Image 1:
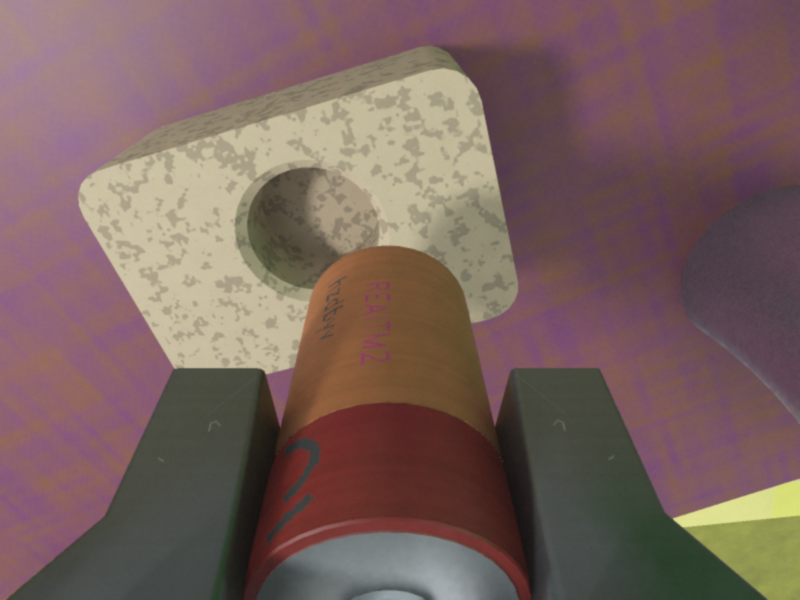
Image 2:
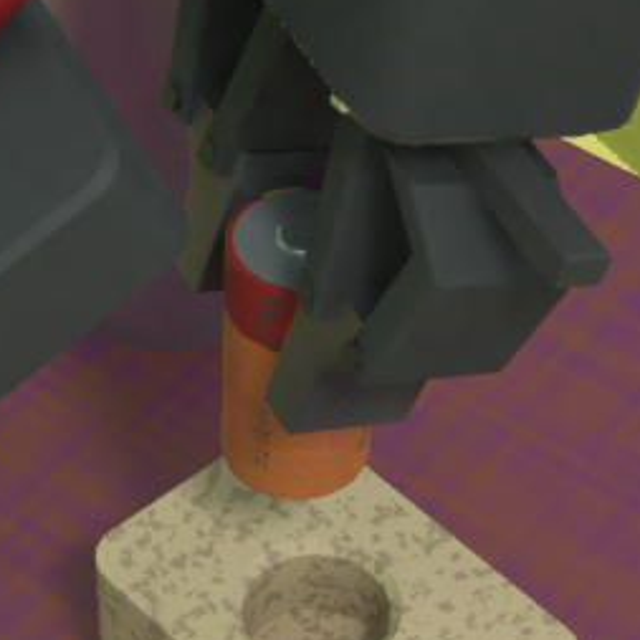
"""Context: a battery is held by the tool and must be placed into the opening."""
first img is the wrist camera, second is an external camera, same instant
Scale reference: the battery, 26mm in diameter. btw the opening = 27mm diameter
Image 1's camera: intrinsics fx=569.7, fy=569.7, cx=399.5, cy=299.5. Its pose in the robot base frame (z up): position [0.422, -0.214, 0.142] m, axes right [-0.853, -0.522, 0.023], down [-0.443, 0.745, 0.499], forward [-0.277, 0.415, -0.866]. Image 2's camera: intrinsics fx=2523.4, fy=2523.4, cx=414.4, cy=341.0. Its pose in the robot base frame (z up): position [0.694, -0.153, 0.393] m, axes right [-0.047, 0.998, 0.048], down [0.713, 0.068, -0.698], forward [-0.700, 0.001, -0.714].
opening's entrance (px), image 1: (312,235)
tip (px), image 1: (388,316)
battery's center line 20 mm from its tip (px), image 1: (388,396)
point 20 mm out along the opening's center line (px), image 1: (299,282)
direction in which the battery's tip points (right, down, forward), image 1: [-0.02, -0.51, 0.86]
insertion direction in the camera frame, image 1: [-0.02, -0.50, 0.87]
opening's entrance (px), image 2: (316,605)
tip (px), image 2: (295,445)
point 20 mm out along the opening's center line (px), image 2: (319,533)
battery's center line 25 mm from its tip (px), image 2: (300,346)
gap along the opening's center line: 26.4 mm
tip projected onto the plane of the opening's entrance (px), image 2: (293,541)
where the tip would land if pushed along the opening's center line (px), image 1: (387,248)

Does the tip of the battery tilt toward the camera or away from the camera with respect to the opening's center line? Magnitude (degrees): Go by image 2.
0°

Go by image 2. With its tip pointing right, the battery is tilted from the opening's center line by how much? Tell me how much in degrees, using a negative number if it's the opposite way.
-1

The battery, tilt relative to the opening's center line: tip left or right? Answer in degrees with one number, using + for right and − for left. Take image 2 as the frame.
-1

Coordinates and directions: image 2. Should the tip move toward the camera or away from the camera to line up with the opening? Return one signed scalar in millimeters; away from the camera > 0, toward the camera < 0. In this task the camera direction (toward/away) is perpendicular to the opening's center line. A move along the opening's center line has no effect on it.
-14.7

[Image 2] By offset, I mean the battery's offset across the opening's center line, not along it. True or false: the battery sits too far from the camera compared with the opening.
True

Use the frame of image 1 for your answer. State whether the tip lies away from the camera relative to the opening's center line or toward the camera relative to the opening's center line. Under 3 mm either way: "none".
none

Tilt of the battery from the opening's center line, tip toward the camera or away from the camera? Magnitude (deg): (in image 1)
1° toward
